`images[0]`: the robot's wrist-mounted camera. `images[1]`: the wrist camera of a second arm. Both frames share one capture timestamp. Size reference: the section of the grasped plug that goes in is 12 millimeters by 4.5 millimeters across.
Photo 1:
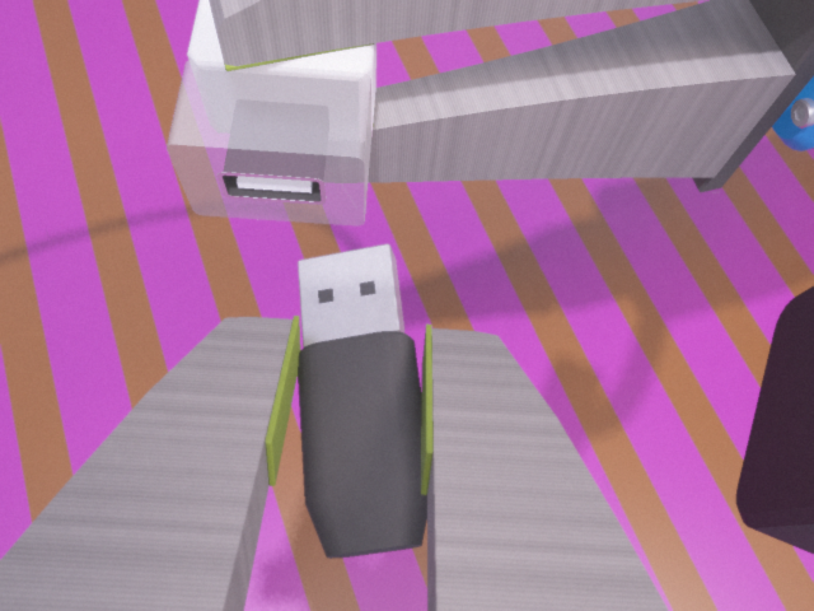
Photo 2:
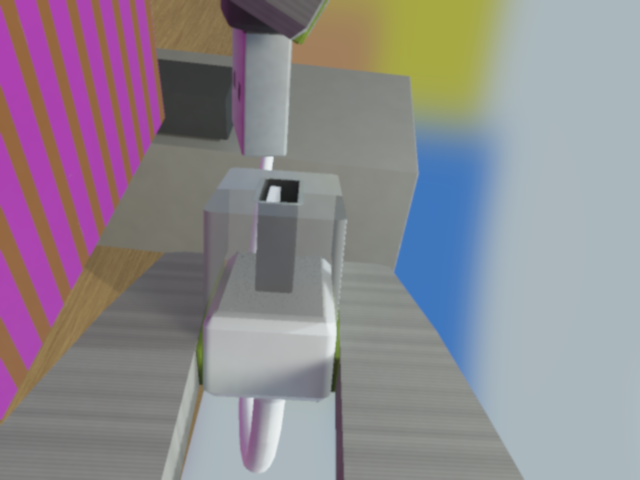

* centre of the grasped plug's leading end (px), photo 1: [347, 259]
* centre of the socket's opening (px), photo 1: [272, 188]
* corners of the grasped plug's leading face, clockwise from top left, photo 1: [297, 259], [389, 242], [396, 258], [307, 274]
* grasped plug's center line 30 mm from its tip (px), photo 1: [369, 496]
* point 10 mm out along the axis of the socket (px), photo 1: [262, 256]
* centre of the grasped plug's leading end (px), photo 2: [257, 138]
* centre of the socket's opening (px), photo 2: [280, 190]
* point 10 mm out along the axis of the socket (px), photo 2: [284, 113]
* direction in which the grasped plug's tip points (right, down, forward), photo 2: [-0.08, 0.87, 0.48]
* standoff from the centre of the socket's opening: 8.3 mm
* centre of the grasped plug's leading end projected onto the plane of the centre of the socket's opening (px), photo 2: [254, 210]
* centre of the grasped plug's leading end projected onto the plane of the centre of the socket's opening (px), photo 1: [352, 204]
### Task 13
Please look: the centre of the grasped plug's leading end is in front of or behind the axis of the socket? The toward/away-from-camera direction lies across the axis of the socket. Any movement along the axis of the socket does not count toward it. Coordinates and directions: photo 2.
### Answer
in front
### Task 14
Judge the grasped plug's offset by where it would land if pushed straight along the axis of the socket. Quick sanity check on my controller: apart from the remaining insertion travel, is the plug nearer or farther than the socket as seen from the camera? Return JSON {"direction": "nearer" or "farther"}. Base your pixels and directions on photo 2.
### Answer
{"direction": "nearer"}
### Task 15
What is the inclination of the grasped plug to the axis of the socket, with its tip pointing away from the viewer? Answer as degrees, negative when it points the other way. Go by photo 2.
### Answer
9
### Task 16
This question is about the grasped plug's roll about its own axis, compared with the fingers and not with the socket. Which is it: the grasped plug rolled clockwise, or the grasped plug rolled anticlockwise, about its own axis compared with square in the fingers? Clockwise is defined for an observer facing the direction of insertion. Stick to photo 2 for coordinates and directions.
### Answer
anticlockwise
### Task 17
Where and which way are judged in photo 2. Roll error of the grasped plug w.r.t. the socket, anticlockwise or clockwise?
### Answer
anticlockwise
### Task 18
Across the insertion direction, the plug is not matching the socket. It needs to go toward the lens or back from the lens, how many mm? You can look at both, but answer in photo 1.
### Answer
Toward the lens, 1.0 mm.
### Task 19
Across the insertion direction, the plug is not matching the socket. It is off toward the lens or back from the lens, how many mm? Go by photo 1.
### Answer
Back from the lens, 1.0 mm.
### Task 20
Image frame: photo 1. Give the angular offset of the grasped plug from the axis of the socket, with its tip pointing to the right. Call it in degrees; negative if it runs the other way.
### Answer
-9
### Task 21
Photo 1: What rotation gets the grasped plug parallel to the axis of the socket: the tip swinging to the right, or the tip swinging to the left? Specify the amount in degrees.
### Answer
right, 9 degrees
